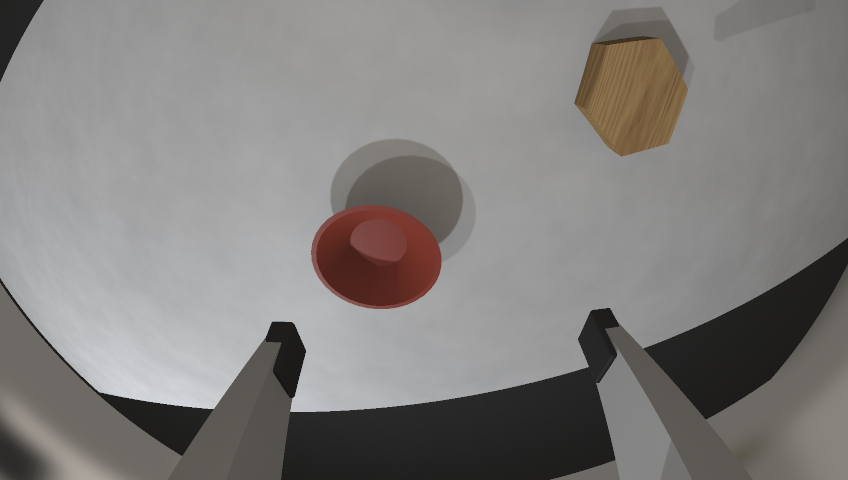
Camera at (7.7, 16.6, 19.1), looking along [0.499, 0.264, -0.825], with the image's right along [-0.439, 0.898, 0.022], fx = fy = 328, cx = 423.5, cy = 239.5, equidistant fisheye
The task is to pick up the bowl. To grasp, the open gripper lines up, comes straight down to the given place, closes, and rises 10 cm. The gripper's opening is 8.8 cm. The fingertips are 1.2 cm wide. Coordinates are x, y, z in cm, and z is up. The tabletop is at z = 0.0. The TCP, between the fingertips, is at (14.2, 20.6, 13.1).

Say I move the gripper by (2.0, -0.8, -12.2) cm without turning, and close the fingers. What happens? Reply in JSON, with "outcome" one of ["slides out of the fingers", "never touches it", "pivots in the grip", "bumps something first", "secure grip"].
{"outcome": "bumps something first"}

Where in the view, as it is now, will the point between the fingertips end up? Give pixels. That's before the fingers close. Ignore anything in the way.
(403, 194)

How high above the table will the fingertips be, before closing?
0.9 cm

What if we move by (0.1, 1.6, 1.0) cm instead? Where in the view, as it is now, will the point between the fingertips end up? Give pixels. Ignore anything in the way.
(491, 376)

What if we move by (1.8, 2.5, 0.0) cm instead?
(483, 381)

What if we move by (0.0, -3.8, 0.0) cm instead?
(319, 297)
